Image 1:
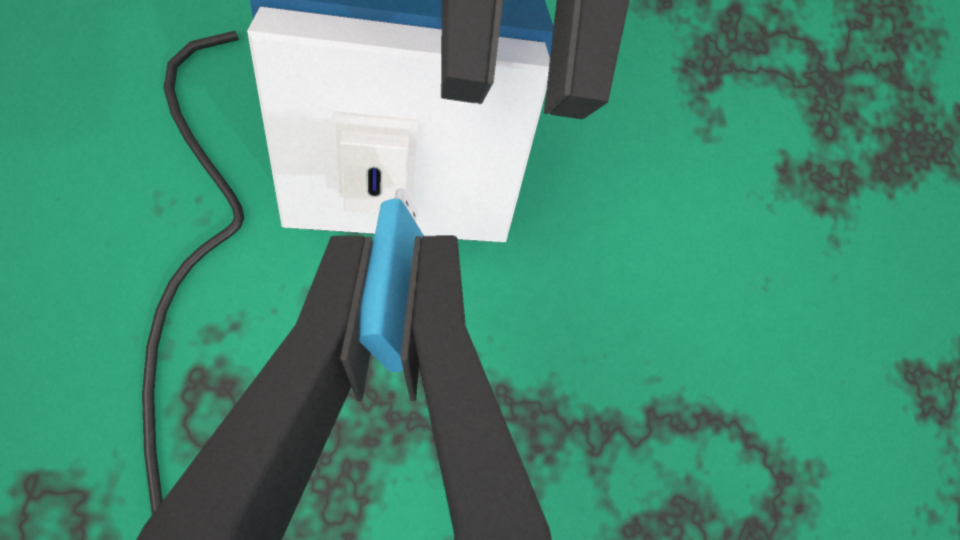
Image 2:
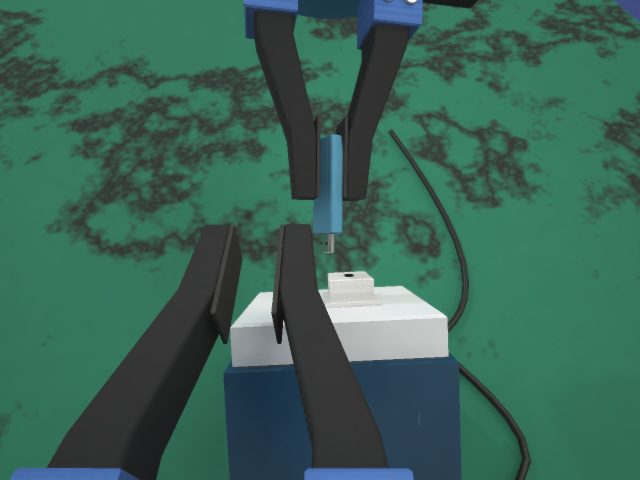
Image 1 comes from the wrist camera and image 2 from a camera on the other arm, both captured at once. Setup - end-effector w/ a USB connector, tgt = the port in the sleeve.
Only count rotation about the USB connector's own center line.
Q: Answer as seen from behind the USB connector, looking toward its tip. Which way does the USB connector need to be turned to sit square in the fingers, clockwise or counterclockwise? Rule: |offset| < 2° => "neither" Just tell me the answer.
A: clockwise
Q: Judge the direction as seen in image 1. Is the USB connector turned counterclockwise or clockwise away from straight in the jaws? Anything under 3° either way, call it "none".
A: counterclockwise
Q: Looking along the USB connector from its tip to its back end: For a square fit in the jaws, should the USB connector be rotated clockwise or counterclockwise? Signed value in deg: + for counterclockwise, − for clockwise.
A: 20
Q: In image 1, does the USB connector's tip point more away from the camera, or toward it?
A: away
